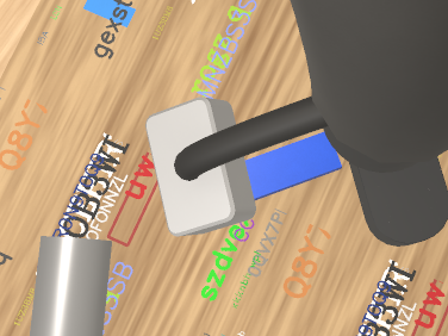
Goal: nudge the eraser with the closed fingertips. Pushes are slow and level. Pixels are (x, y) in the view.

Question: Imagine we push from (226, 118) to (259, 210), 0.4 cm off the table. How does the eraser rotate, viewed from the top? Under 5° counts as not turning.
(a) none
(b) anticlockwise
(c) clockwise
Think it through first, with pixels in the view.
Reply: In the view, it goes mostly down.
The center of mass is at (289, 166).
The push's line passes left of the center of mass.
Pushing down, left of the center of mass, turns it counterclockwise.
Answer: b
